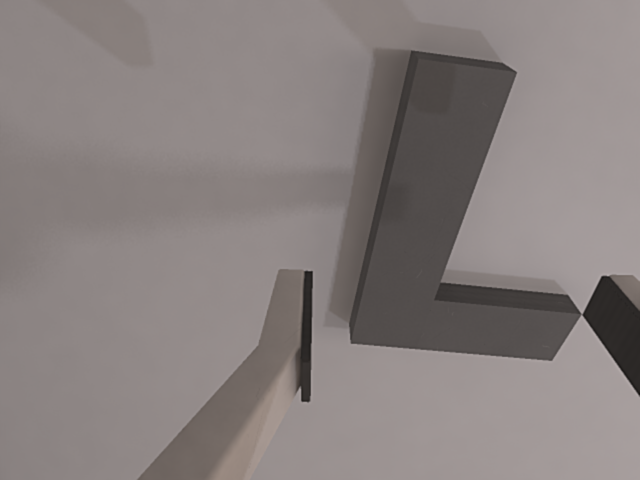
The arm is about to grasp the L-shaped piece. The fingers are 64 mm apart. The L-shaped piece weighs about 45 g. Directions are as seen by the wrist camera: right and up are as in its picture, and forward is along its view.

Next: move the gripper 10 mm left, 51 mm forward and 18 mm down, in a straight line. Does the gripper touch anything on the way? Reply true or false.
false

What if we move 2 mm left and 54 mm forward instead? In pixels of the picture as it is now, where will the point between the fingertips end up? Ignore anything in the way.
[401, 274]

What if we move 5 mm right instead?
[473, 292]

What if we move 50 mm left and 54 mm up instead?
[232, 57]

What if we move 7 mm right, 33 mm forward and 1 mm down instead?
[443, 283]

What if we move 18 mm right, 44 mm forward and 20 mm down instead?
[467, 337]
